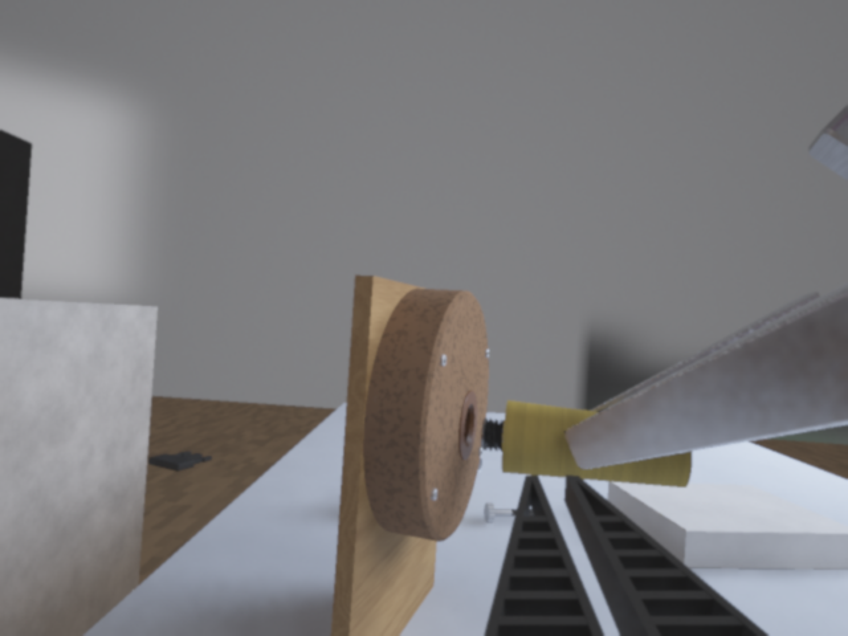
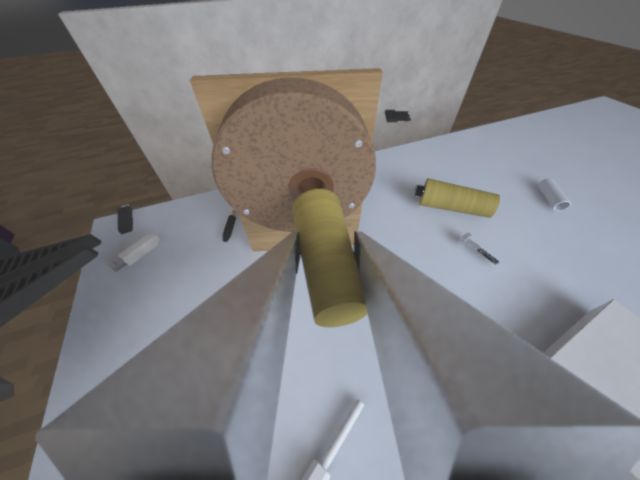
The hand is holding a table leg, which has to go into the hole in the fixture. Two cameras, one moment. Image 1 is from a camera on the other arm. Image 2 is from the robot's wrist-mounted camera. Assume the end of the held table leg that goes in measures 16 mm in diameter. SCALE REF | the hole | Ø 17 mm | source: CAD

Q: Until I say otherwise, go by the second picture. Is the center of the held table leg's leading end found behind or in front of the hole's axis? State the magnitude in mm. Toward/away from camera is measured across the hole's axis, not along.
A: Behind, 3.4 mm
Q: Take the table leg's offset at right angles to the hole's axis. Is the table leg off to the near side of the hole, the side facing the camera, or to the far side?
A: far
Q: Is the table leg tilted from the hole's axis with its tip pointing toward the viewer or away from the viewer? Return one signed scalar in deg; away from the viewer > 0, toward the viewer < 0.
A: 0
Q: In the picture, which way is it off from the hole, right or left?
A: right
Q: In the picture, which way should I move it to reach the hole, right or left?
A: left
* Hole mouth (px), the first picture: [469, 425]
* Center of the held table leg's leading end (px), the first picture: [483, 433]
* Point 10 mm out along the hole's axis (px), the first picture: [490, 427]
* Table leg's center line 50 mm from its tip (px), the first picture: [592, 445]
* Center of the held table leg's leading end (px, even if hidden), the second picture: [313, 198]
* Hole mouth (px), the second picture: [311, 188]
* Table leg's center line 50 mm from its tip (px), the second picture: [327, 253]
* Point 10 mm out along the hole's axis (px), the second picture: [312, 198]
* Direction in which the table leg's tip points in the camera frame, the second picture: [-0.17, -0.76, 0.63]
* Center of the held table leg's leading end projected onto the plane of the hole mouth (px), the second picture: [313, 192]
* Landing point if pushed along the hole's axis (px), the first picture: [469, 431]
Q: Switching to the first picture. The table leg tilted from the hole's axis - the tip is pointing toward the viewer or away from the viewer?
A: Toward
